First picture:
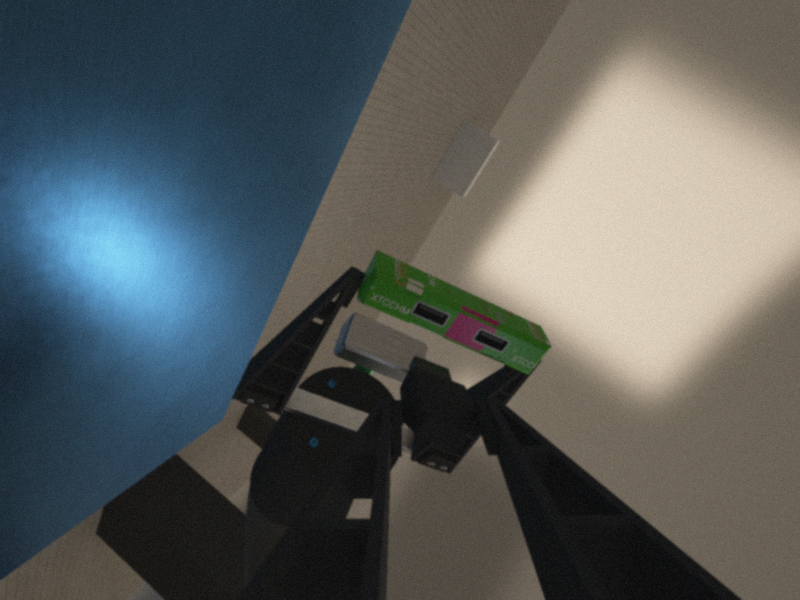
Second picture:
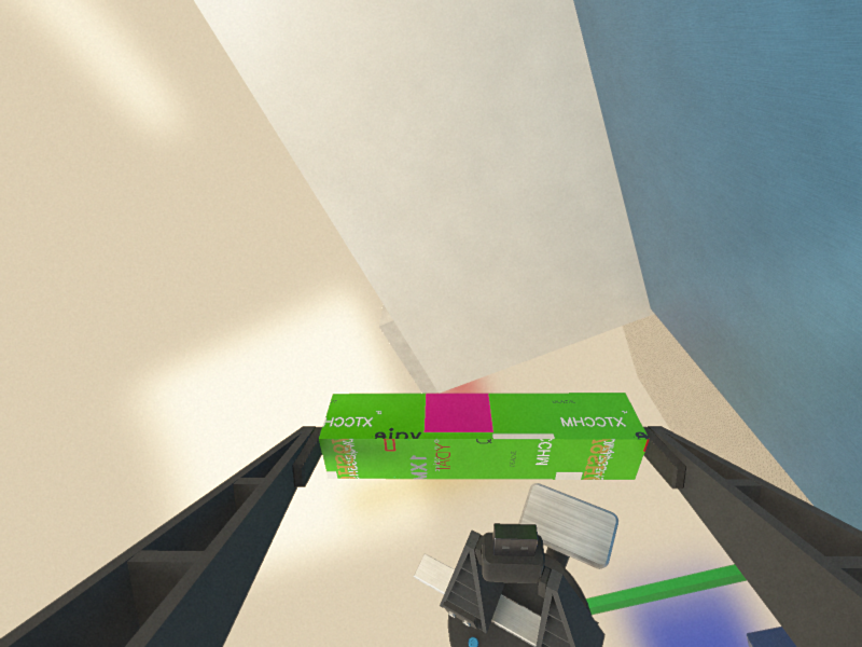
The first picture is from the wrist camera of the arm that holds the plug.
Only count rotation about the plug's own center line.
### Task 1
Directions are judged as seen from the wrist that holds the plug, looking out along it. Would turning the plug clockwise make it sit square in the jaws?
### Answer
No
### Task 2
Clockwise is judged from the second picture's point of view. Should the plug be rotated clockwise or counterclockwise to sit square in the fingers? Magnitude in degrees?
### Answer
25° clockwise
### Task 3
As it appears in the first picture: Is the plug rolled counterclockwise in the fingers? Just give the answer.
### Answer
No
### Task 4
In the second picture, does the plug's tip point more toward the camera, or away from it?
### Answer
Toward
